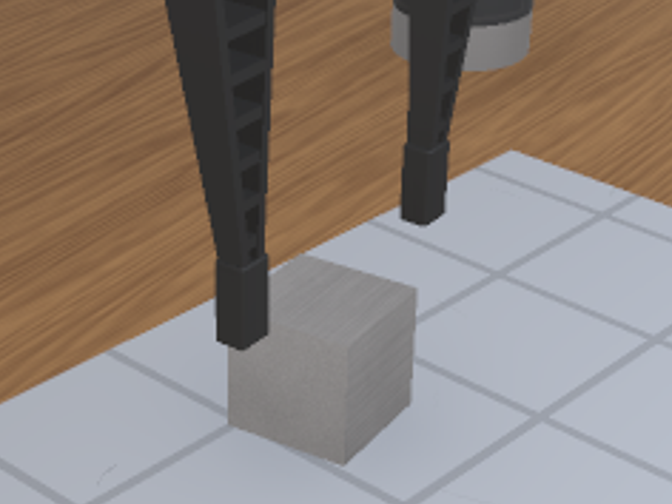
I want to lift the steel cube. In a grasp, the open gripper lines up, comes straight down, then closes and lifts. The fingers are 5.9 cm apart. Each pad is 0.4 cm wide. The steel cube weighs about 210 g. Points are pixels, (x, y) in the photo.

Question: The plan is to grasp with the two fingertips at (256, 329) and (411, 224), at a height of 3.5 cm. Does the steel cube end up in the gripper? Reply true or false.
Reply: false
